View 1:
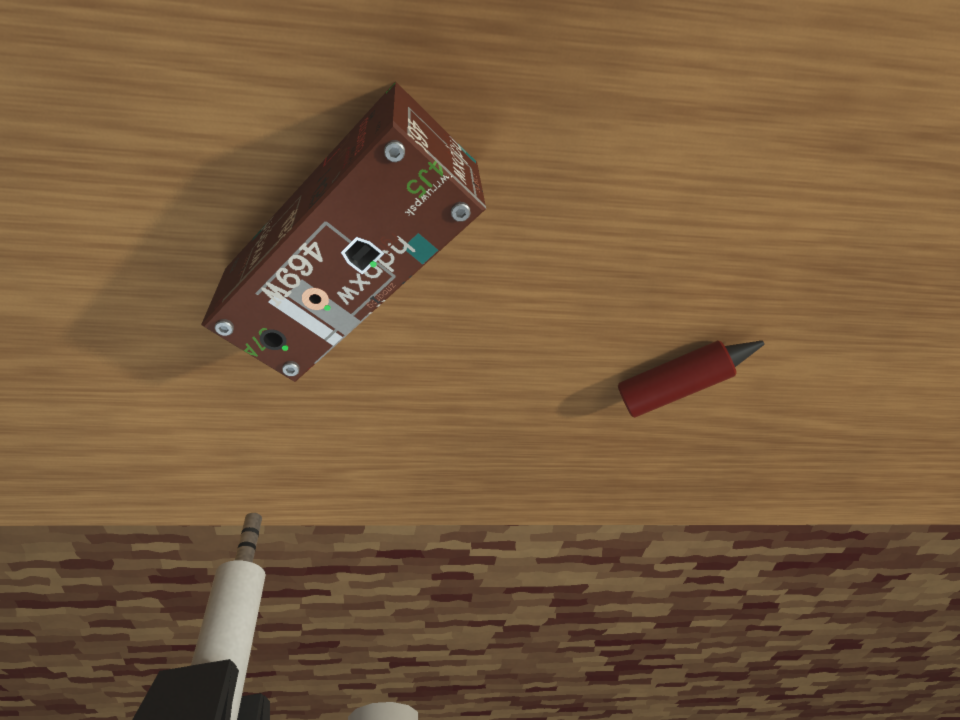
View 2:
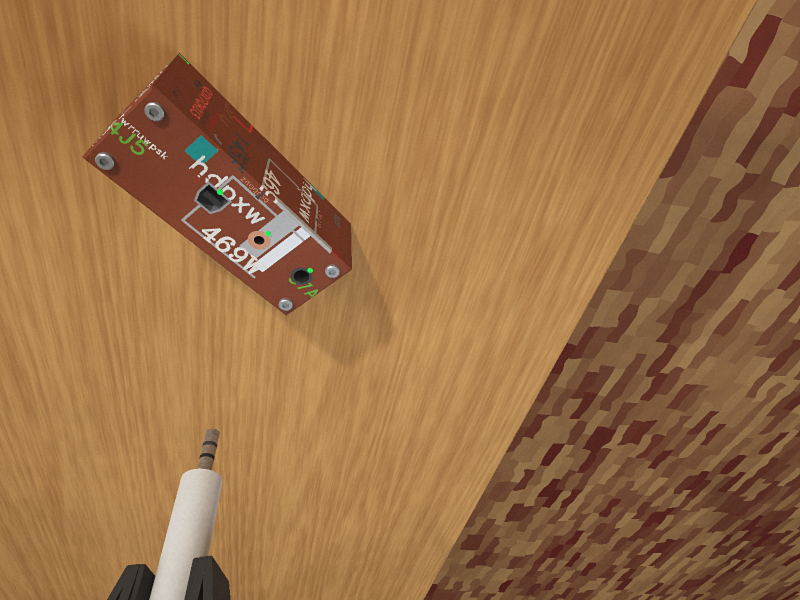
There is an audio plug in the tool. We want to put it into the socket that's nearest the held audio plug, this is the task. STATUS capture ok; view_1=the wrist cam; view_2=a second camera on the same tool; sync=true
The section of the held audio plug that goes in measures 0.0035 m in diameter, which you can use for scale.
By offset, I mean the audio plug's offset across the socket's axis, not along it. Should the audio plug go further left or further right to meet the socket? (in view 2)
right
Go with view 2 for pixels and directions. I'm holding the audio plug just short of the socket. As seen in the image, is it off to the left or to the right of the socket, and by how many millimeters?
To the left, 1 mm
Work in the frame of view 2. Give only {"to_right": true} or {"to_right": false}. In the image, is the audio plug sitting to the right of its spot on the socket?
{"to_right": false}
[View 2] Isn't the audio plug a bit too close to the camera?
No
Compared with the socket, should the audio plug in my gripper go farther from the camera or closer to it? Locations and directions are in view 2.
It should go closer to the camera.
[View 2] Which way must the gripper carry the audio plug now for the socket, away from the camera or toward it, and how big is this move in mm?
Toward the camera, 3 mm.
